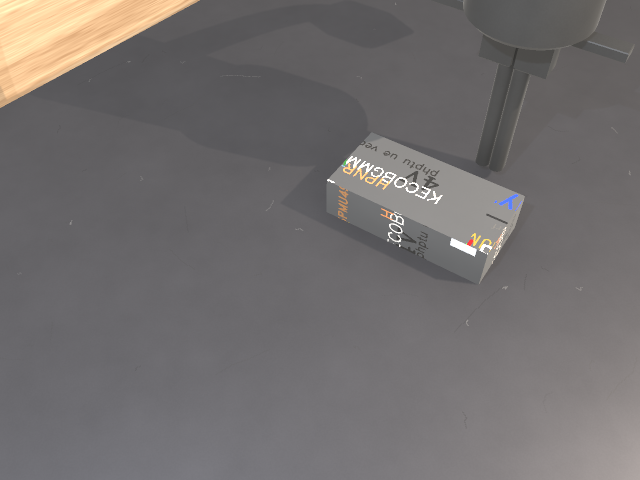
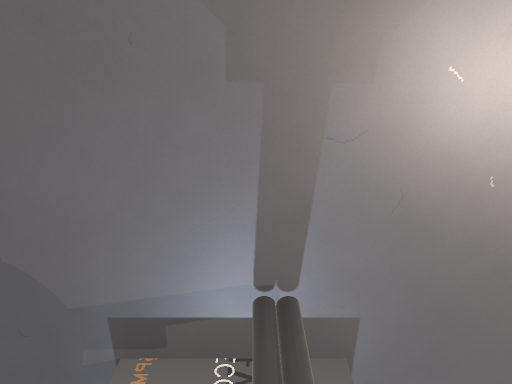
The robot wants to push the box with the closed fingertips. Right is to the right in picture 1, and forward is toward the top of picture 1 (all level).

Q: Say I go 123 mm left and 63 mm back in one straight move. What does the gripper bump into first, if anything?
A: The box
